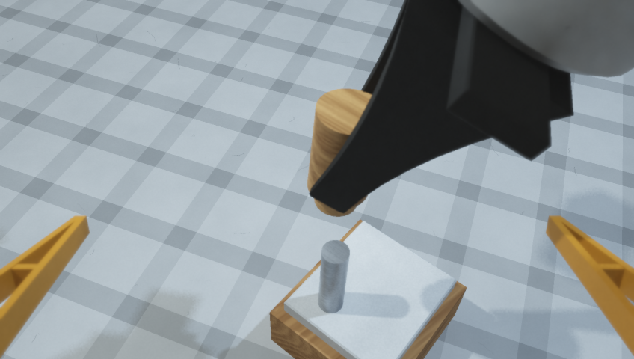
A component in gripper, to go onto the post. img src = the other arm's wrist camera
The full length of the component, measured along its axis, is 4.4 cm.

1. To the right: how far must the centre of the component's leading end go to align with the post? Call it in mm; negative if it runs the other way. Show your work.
Leading end at [335, 200], post at [335, 251]
Gap along the axis ≈ 27.0 mm
Pushed straight on, it lands at [331, 241]
Its miss has a component of 4.8 px to the left
Scale that way ≈ 2.44 px/mm
Offset = 4.8 / 2.44 = 2.0 mm
Answer: +2.0
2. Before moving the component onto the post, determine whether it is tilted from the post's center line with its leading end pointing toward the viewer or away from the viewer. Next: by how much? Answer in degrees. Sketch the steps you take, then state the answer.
If it were straight, the component would be seen about 40° from end-on
It's seen about 41° from end-on
Its upper end leans 41 - 40 = 1° away from the viewer, so its leading end points toward the viewer
Answer: Toward, 1 degree
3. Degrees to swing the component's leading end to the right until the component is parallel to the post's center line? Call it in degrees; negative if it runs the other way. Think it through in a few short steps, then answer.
Leading end at [335, 200]
30 mm back along its center line: [345, 142]
If it were straight, that would be at [340, 143]
The difference has a component of 4.6 px to the right
At about 2.96 px/mm, that's 4.6 / 2.96 = 1.6 mm
Its upper end leans asin(1.6 / 30) = 3° that way, so its leading end points to the left
Answer: +3
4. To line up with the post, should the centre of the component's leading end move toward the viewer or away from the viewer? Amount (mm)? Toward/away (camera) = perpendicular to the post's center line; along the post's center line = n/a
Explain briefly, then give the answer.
Leading end at [335, 200], post at [335, 251]
Gap along the axis ≈ 27.0 mm
Pushed straight on, it lands at [331, 241]
Its miss has a component of 9.3 px away from the viewer
Scale that way ≈ 2.01 px/mm
Offset = 9.3 / 2.01 = 4.6 mm
Answer: Toward, 4.6 mm
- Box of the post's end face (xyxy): [321, 240, 350, 263]
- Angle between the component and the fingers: 23 degrees
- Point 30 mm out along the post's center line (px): [340, 205]
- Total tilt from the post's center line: 3 degrees
